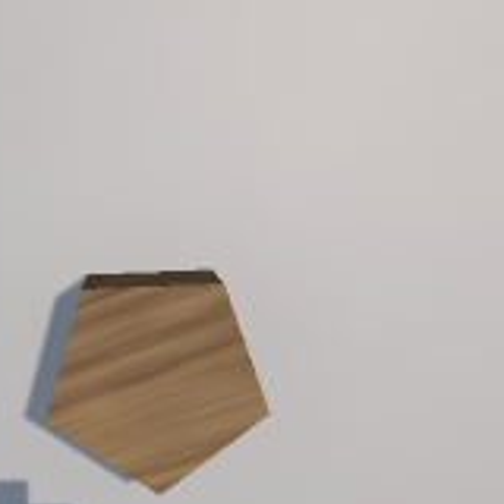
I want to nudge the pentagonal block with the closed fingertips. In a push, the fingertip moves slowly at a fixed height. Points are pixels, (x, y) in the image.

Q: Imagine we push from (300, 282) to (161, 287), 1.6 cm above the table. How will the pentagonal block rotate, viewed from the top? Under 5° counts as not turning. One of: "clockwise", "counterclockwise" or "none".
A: counterclockwise
